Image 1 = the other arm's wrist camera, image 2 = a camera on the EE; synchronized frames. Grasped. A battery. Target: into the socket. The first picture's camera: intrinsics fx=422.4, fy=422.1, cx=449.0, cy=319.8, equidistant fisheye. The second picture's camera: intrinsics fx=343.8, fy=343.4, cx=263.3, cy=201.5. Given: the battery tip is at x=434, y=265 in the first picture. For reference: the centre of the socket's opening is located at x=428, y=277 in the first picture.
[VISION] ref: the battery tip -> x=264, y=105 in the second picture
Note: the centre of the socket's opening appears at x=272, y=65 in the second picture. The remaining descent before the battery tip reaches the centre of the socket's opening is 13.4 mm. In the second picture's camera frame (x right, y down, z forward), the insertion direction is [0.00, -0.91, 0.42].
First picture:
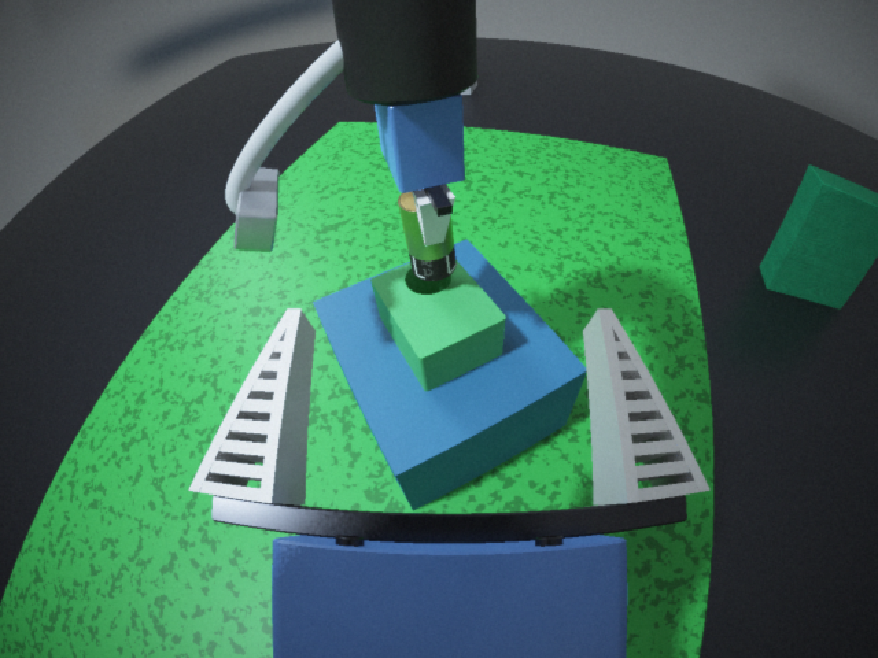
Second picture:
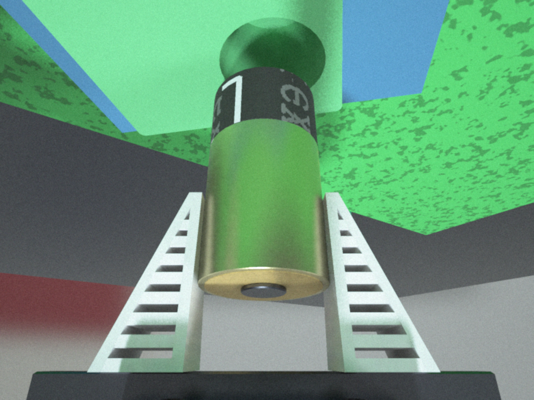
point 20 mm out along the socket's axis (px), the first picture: x=426, y=258
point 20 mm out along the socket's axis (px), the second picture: x=273, y=112
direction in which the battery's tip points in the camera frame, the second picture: [0.00, -0.88, 0.47]
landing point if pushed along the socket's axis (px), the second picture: x=264, y=75
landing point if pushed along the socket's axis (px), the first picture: x=435, y=278
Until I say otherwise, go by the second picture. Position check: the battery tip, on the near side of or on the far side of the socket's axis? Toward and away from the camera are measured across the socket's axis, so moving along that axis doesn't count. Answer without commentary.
far side
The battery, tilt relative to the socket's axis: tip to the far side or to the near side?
far side
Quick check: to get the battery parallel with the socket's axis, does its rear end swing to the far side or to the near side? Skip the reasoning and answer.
far side
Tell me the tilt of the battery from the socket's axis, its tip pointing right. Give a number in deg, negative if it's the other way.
0
